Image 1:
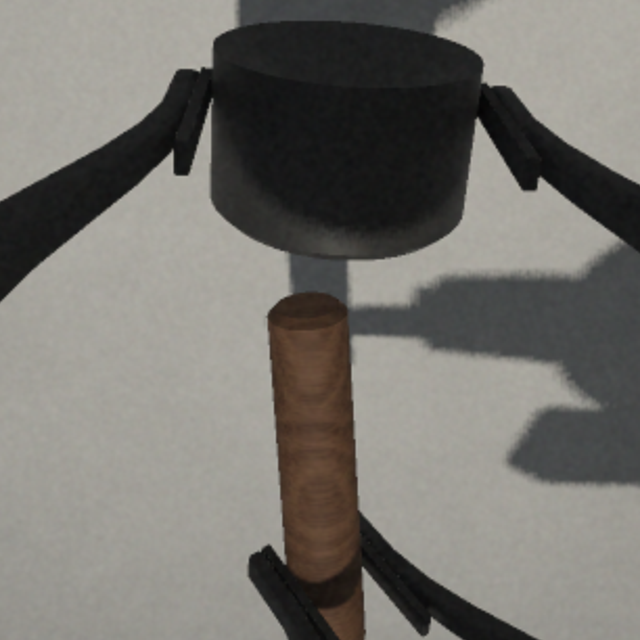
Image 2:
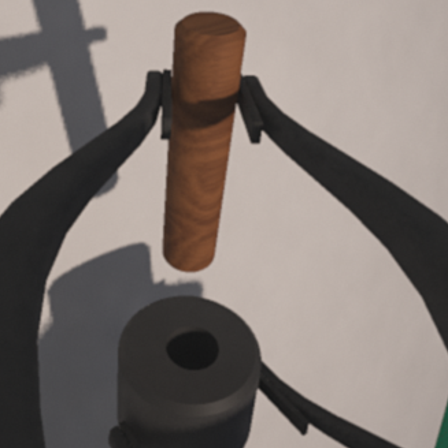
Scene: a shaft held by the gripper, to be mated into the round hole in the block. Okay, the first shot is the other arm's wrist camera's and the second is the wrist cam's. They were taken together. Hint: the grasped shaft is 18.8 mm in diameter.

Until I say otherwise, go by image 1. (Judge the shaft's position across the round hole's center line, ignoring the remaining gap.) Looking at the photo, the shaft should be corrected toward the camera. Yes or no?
Yes

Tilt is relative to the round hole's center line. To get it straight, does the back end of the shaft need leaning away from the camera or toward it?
Away from the camera

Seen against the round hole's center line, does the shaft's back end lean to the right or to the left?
right

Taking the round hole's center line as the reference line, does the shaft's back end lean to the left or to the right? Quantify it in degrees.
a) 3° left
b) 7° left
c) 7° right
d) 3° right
c
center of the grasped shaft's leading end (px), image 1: (307, 304)
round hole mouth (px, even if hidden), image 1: (337, 207)
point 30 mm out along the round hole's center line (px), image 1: (327, 332)
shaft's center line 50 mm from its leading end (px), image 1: (319, 498)
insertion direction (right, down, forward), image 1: [0.06, -0.94, -0.33]
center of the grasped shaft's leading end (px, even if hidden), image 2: (188, 254)
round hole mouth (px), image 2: (192, 347)
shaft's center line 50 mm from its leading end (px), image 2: (199, 143)
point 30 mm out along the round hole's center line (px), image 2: (198, 280)
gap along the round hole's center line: 31 mm
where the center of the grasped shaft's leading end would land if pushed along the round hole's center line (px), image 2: (182, 320)
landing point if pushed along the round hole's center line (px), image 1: (315, 182)
